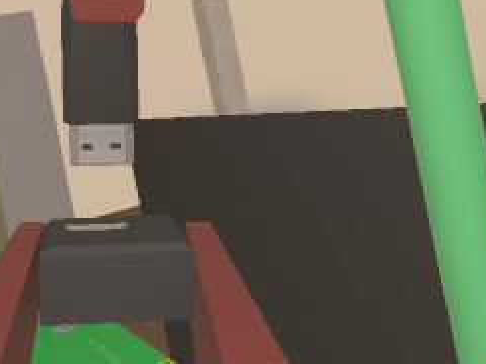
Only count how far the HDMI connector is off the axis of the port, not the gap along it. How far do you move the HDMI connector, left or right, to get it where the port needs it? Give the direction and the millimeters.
1.4 mm left

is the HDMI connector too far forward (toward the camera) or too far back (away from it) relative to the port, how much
too far forward, 11.5 mm

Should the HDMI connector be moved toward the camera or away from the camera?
away from the camera

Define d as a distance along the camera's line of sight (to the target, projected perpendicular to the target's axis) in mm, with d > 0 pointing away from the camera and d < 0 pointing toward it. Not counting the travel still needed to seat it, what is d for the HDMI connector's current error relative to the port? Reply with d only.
-11.5
